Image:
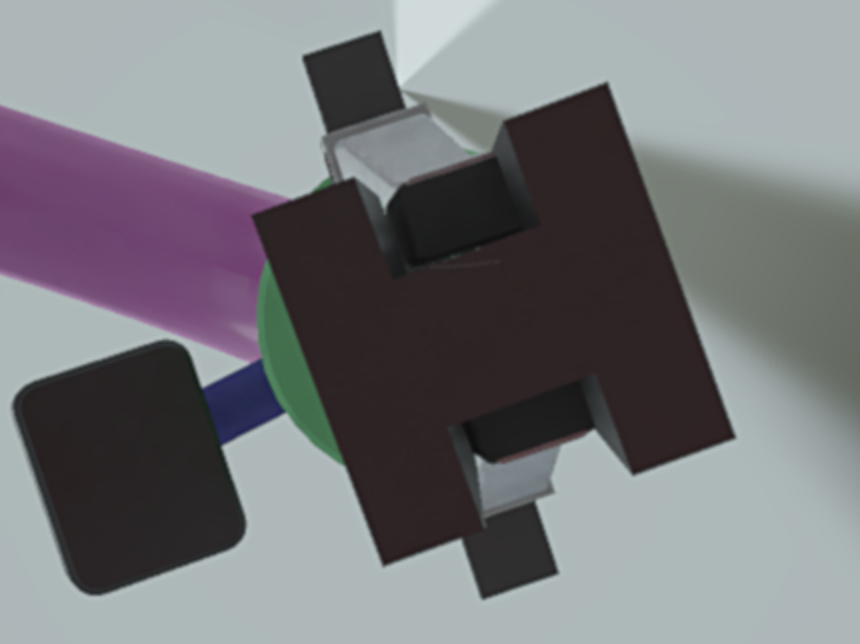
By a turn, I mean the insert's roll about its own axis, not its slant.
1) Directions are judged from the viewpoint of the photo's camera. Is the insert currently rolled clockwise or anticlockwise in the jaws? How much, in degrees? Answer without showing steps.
anticlockwise, 2 deg
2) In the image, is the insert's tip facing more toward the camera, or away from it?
toward
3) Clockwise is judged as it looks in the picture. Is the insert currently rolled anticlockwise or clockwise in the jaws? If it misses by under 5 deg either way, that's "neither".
neither
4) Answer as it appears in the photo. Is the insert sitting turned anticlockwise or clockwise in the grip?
anticlockwise
